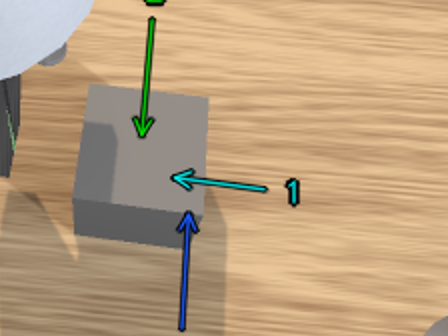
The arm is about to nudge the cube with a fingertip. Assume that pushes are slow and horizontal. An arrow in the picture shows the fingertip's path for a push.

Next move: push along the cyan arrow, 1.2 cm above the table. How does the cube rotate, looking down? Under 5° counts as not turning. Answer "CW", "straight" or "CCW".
straight
